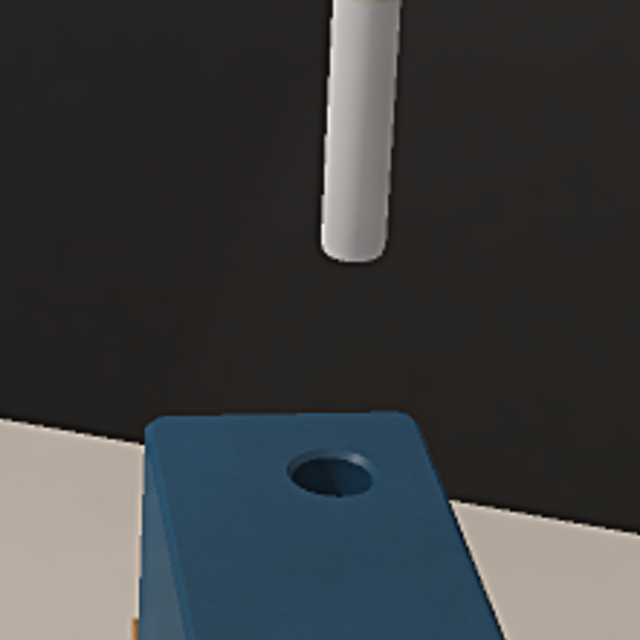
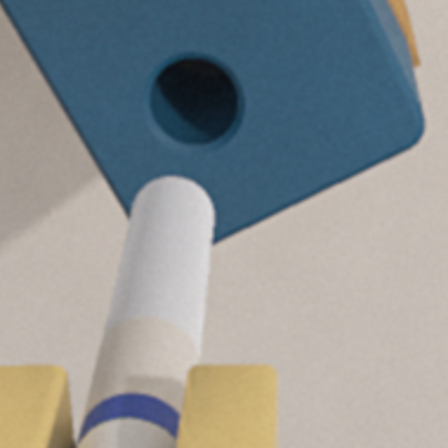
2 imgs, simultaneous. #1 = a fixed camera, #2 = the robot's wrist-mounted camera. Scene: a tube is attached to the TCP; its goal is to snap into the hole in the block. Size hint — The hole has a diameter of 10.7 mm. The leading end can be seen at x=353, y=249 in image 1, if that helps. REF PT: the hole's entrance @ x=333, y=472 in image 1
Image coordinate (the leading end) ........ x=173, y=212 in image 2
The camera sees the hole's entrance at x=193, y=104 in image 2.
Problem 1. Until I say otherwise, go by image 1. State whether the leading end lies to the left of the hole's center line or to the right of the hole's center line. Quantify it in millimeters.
right, 0.4 mm
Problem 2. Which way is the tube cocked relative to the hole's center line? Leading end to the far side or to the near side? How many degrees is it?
0°
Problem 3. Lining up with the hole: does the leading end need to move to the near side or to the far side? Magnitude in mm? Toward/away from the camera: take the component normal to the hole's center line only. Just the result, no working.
near side, 1.6 mm
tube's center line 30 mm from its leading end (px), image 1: x=365, y=26
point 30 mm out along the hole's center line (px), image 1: x=348, y=268
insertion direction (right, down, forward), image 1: [-0.02, 0.90, 0.44]
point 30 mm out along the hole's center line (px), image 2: x=174, y=190
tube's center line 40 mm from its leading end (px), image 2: x=143, y=394
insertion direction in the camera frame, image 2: [0.01, -0.51, 0.86]
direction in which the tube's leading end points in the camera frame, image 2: [0.00, -0.50, 0.86]
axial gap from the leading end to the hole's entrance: 32.0 mm
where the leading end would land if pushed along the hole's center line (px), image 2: x=194, y=117
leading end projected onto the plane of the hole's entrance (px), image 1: x=336, y=467
